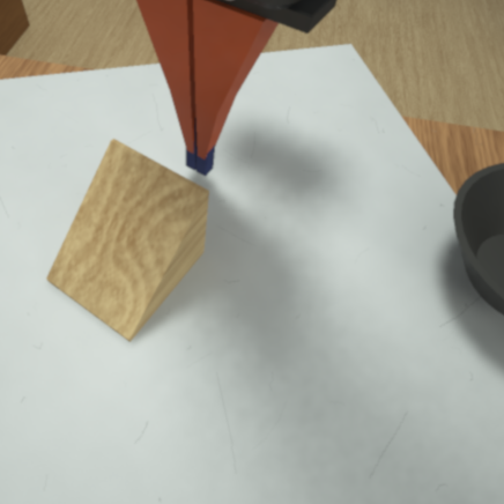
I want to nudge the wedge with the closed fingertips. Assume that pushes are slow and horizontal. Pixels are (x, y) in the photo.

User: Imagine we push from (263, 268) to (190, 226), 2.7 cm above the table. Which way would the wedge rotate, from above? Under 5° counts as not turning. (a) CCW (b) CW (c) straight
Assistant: a
